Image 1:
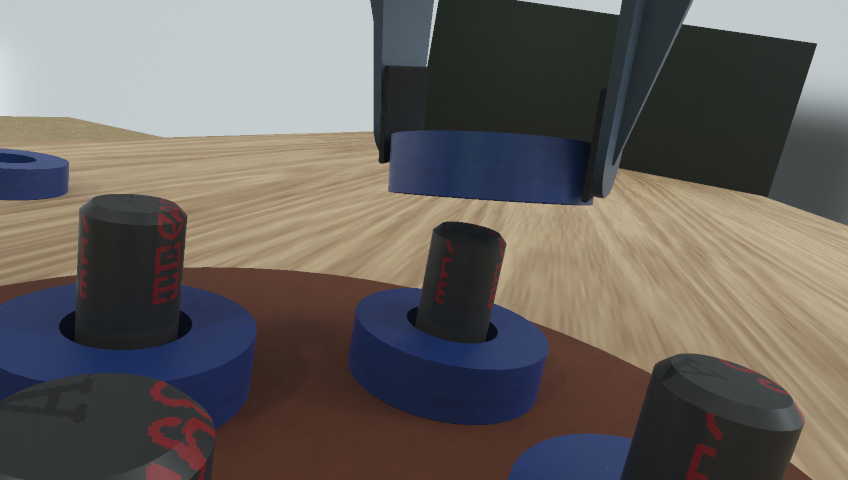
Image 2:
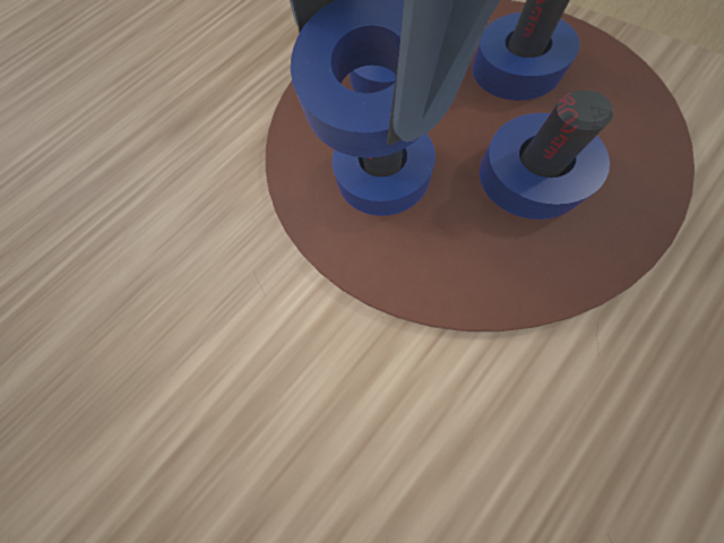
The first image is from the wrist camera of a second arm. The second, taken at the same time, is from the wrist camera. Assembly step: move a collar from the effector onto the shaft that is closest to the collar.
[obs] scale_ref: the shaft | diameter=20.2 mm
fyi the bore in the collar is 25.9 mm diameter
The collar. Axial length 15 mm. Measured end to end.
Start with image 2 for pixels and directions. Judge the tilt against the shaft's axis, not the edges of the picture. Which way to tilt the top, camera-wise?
Away from the camera.
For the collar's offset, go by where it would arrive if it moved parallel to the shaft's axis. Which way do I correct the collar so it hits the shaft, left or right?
right
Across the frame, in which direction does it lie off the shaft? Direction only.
left
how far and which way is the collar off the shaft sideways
4.1 mm left
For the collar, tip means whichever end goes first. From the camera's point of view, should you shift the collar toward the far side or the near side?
The far side
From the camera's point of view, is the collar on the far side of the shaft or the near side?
The near side
